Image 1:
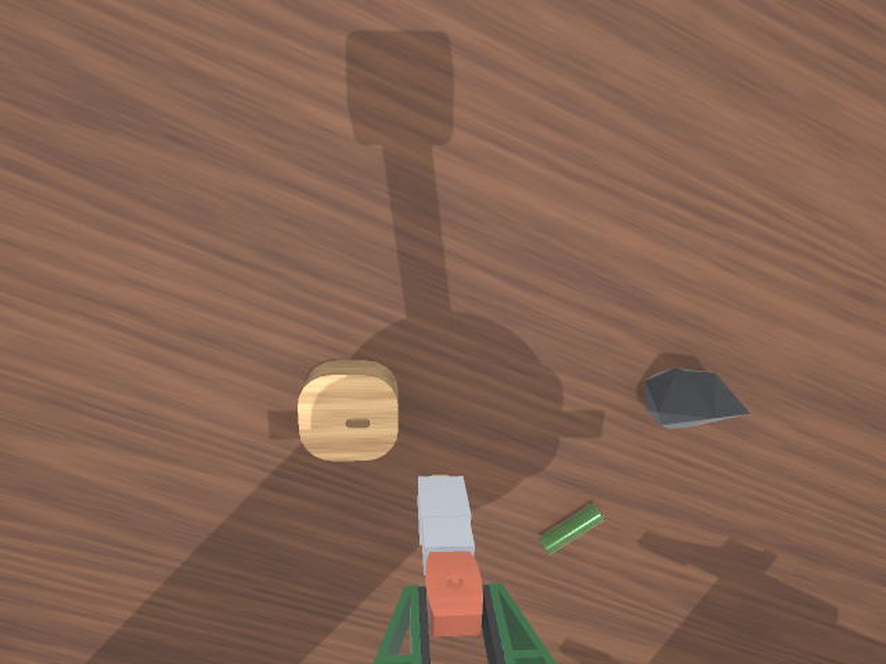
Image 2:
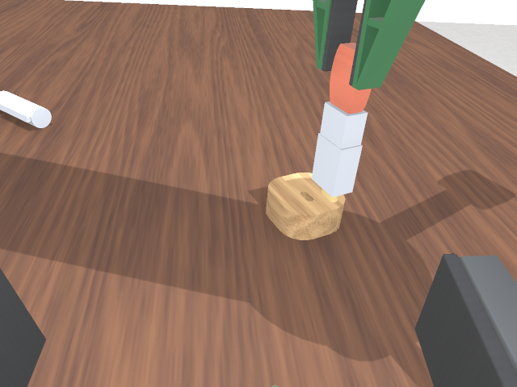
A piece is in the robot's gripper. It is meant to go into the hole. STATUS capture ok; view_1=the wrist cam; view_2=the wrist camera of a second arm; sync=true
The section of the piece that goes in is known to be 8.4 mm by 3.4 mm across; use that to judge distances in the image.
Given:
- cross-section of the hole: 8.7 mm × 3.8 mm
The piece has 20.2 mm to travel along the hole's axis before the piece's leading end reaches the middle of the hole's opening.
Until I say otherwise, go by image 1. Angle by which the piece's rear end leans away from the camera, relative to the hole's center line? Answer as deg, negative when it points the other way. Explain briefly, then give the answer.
Tip at [439, 479]
50 mm back along its center line: [453, 596]
If it were straight, that would be at [453, 595]
The difference has a component of 0.3 px away from the camera
At about 3.44 px/mm, that's 0.3 / 3.44 = 0.1 mm
Its rear end leans asin(0.1 / 50) = 0° that way
Answer: 0
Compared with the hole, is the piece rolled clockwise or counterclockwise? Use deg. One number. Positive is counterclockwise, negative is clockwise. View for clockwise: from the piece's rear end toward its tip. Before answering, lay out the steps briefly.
Across its tip, its midline runs from [427, 479] to [450, 479]
Matched to the hole, that would run from [427, 480] to [450, 479]
So it's rolled about 1° clockwise
Answer: -1
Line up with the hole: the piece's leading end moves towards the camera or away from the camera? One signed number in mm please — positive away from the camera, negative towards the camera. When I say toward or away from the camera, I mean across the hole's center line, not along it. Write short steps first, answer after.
Image 1: tip at [439, 479], hole at [357, 423]
Image 2: tip at [329, 196], hole at [306, 196]
Let g be the gap along the axis, d the offset away from image 1's camera, and s the offset to the right in image 1
s ≈ 27.9 mm
In image 1 it looks 14.1 mm out along the axis: 0.45 g + 0.88 d - 0.14 s = 14.1
In image 2 it looks 1.1 mm out along the axis: 0.83 g - 0.34 d - 0.44 s = 1.1
Solving: g = 20.3 mm, d = 10.1 mm
Answer: -10.1
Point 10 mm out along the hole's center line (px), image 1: [355, 436]
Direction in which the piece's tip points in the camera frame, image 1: [-0.08, -0.29, 0.96]
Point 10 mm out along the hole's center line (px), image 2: [309, 178]
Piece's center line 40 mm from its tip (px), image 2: [346, 102]
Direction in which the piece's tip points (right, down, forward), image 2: [-0.06, 0.83, 0.56]
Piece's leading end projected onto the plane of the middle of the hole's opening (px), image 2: [322, 235]
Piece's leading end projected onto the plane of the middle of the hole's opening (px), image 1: [435, 449]
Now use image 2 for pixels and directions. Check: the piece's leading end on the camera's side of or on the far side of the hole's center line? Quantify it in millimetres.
Camera's side, 28.2 mm
